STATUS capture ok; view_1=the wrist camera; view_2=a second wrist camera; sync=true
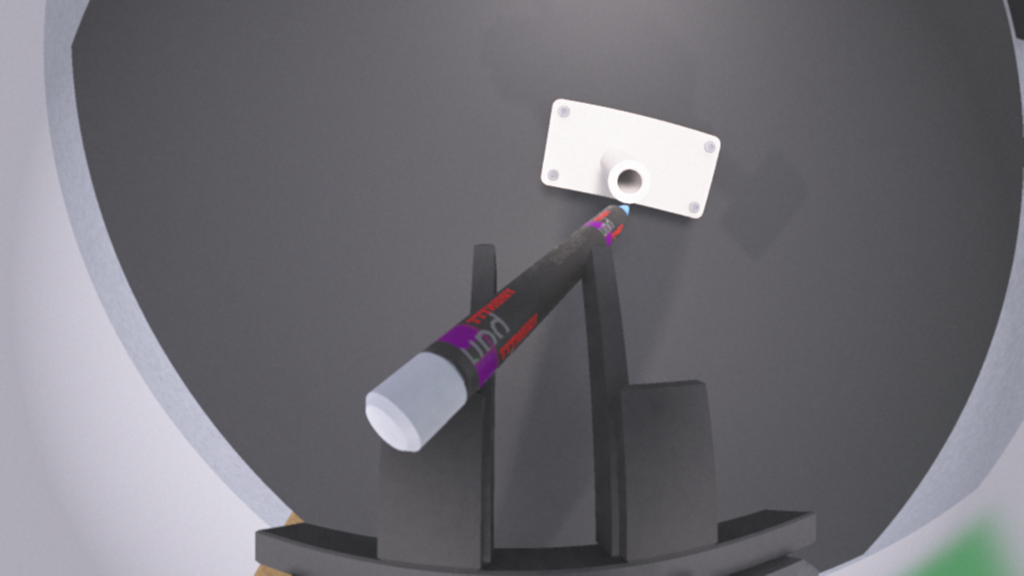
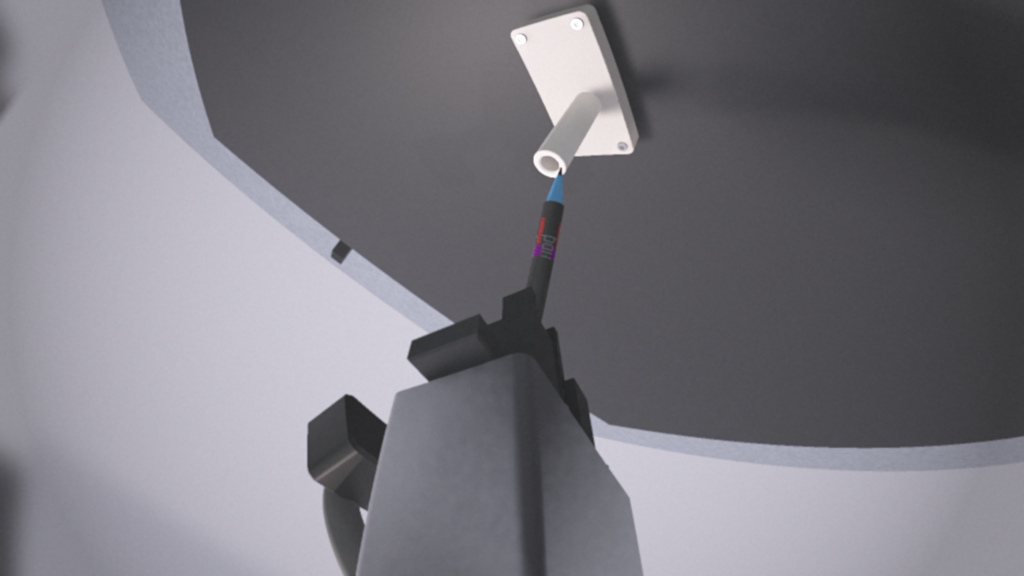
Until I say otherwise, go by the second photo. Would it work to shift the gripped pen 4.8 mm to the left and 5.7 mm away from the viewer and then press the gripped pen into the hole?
Not yet. Tilt the gripped pen's tail end 17° to the left and 11° toward the viewer, pivoting on its leading end. Then make that move, and slide it straight in.
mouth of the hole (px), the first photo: (630, 182)
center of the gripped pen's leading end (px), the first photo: (628, 206)
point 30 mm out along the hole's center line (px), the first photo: (645, 202)
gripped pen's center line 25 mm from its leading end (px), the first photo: (607, 225)
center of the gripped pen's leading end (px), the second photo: (561, 167)
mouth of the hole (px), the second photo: (549, 164)
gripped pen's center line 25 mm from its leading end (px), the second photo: (550, 223)
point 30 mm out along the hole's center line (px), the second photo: (518, 214)
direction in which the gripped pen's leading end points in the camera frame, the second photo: [0.21, -0.96, 0.19]
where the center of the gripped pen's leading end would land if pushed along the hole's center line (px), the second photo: (564, 162)
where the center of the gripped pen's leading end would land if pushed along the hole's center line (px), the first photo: (627, 203)
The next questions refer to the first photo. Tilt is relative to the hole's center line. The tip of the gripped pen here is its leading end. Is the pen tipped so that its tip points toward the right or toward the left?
Its tip points toward the right.
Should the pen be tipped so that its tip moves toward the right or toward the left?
Its tip should move toward the left.
